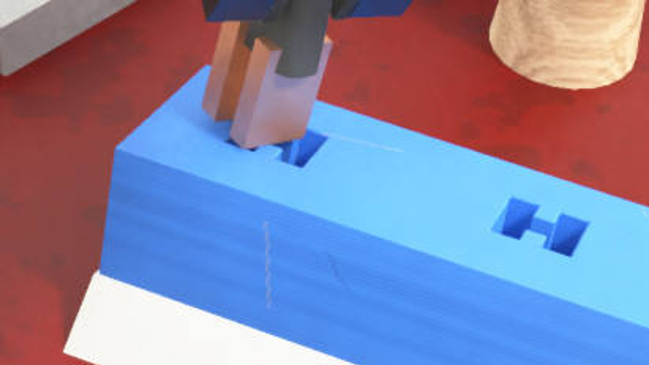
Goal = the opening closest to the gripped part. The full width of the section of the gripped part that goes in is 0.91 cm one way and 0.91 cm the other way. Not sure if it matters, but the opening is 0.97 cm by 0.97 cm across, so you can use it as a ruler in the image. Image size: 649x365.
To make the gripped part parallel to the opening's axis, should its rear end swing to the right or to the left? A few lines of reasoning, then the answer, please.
Tip at (251, 124)
10 mm back along its center line: (272, 52)
If it were straight, that would be at (265, 47)
The difference has a component of 7.6 px to the right
At about 8.6 px/mm, that's 7.6 / 8.6 = 0.9 mm
Its rear end leans asin(0.9 / 10) = 5° that way, so its tip points to the left
=> left
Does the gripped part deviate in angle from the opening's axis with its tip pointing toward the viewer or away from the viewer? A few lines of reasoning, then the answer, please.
If it were straight, the gripped part would be seen about 63° from end-on
It's seen about 59° from end-on
Its rear end leans 63 - 59 = 4° toward the viewer, so its tip points away from the viewer
=> away
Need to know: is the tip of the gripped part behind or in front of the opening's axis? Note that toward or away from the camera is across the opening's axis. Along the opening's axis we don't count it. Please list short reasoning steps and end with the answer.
Tip at (251, 124), opening at (278, 138)
Gap along the axis ≈ 0.7 mm
Pushed straight in, it lands at (250, 129)
Its miss has a component of 4.1 px away from the viewer
Scale that way ≈ 3.84 px/mm
Offset = 4.1 / 3.84 = 1.1 mm
=> behind
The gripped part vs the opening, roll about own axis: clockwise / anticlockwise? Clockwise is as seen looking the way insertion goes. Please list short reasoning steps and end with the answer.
Across its tip, its midline runs from (222, 129) to (280, 119)
Matched to the opening, that would run from (238, 139) to (265, 109)
So it's rolled about 32° clockwise
=> clockwise
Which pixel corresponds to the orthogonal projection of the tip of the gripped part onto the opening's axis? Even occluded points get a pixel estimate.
(279, 133)
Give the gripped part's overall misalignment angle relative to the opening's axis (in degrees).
7°
